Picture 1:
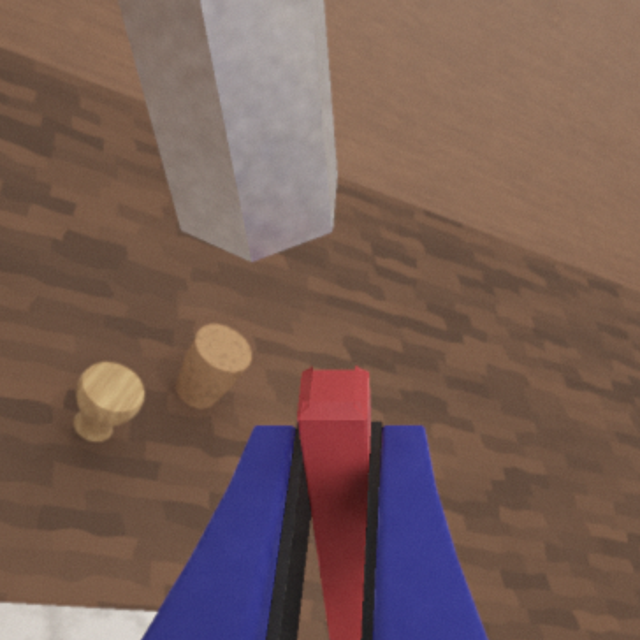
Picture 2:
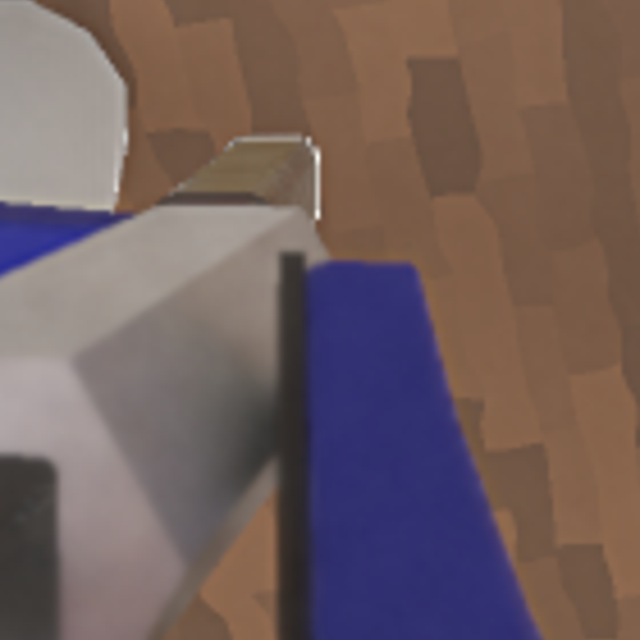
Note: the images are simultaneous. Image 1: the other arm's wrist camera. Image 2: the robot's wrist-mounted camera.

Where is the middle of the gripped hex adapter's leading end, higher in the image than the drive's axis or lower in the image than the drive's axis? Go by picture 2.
Higher

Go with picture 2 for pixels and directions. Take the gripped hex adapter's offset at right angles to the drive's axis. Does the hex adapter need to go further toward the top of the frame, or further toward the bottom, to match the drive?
Further toward the bottom
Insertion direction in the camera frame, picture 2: [0.05, -0.11, 0.99]
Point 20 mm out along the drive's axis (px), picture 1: (315, 200)
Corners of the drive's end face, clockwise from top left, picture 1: (306, 365), (362, 365), (360, 407), (302, 407)
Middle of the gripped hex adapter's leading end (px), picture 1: (262, 204)

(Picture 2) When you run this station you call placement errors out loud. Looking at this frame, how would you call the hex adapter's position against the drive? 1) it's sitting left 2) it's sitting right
2

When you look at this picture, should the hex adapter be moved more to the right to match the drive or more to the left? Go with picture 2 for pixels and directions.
left
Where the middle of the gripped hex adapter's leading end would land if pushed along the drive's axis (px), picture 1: (279, 320)
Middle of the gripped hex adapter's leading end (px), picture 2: (232, 327)
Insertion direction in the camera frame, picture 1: [0.00, 0.65, 0.76]
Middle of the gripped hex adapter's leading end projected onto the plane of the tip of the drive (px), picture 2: (252, 292)

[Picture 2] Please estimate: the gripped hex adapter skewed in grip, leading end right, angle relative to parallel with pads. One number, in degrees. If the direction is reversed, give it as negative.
9.7
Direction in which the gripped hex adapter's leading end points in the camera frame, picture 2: [0.14, -0.11, 0.98]
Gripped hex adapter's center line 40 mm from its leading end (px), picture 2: (21, 502)
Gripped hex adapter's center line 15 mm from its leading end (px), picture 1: (234, 42)
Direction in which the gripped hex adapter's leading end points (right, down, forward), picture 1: [0.00, 0.58, 0.82]
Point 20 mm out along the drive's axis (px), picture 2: (43, 462)
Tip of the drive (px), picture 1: (332, 385)

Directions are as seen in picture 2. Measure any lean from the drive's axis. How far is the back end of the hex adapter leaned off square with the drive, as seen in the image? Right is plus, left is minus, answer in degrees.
-5.3°
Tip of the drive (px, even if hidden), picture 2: (102, 390)

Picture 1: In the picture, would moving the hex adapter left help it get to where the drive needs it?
No

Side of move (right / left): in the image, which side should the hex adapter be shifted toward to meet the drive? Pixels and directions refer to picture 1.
Right
